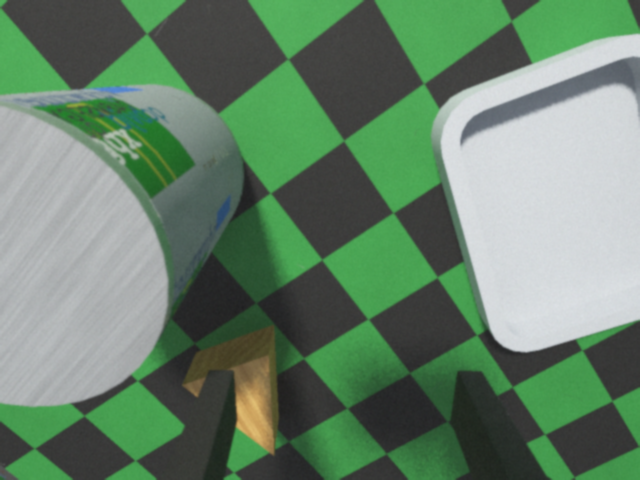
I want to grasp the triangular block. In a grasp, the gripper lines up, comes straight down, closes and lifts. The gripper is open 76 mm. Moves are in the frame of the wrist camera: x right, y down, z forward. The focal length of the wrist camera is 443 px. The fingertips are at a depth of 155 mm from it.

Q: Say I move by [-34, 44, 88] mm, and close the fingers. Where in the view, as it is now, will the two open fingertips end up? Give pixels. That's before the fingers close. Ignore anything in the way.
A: [204, 419] and [343, 420]

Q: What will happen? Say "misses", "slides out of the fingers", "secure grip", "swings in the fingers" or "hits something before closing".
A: secure grip

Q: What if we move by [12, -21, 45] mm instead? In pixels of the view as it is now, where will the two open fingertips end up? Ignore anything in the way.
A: [282, 313] and [450, 314]

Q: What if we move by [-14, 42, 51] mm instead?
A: [226, 449] and [391, 449]

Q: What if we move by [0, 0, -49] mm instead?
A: [197, 467] and [514, 468]
